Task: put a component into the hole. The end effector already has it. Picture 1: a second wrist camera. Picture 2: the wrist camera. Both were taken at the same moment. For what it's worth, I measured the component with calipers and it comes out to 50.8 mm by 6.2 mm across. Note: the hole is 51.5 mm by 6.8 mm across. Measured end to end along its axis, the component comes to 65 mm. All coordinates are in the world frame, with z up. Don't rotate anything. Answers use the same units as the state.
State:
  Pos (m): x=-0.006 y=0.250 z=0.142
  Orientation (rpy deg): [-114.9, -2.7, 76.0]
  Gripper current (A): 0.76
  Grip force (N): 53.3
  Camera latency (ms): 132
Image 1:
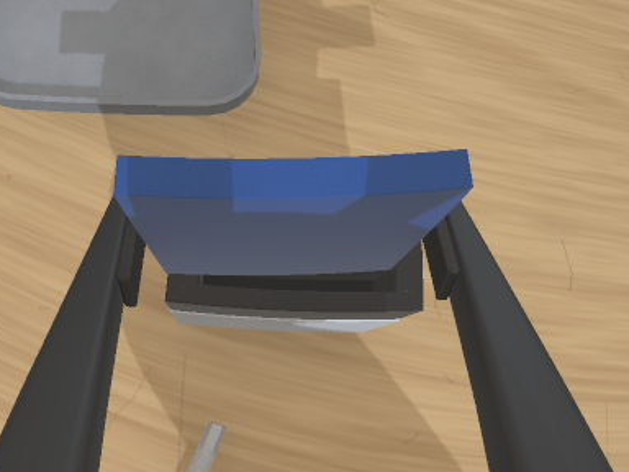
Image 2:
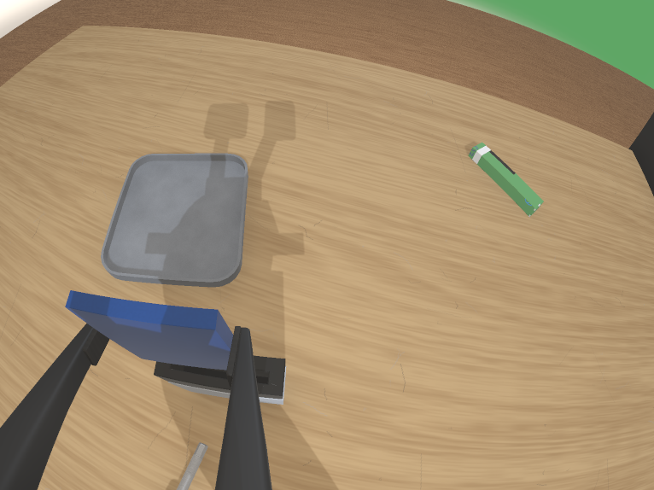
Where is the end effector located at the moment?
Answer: x=-0.006 y=0.250 z=0.142
